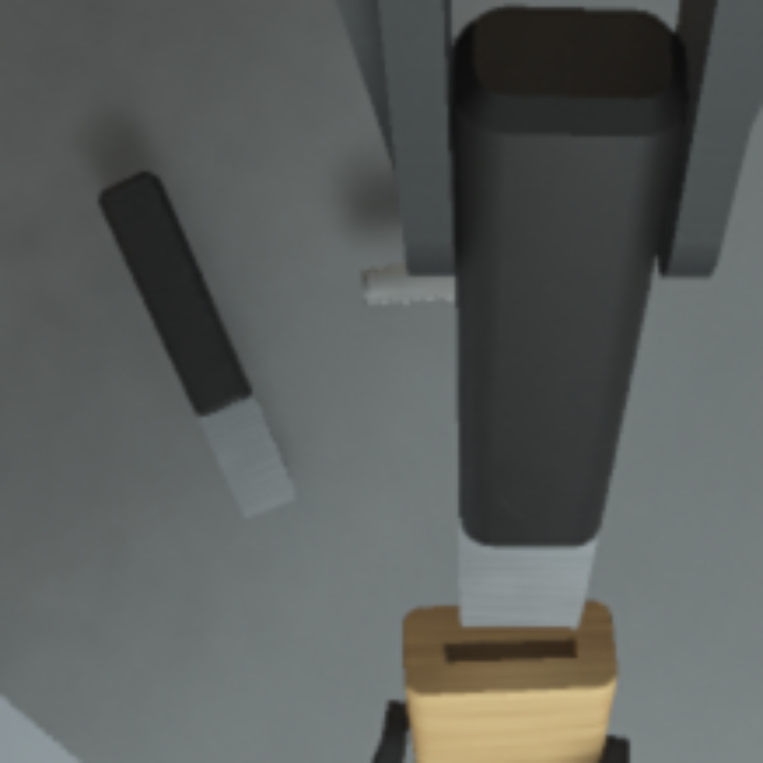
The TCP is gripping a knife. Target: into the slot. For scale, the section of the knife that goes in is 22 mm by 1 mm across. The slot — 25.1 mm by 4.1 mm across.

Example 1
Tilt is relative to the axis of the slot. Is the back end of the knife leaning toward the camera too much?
Yes
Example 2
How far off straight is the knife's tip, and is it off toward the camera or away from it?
6°, away from the camera
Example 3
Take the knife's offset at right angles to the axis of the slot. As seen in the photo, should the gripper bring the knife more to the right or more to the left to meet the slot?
It should bring it more to the left.
